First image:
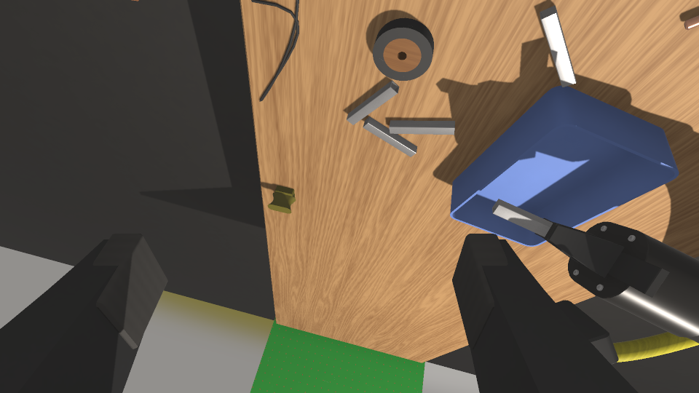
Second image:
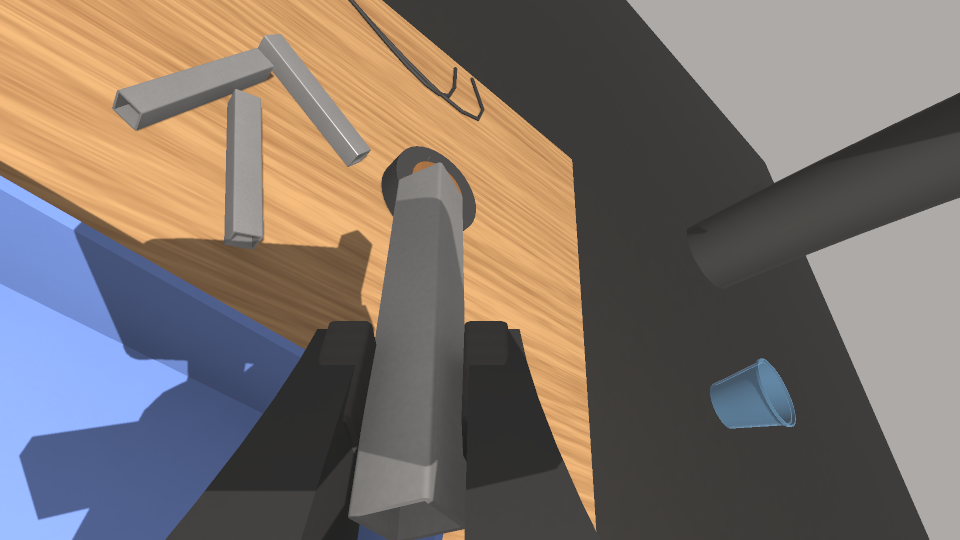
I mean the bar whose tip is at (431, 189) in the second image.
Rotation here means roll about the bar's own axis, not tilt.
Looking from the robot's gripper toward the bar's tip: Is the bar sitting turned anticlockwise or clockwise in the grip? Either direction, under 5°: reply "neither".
anticlockwise

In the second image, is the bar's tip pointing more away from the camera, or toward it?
away
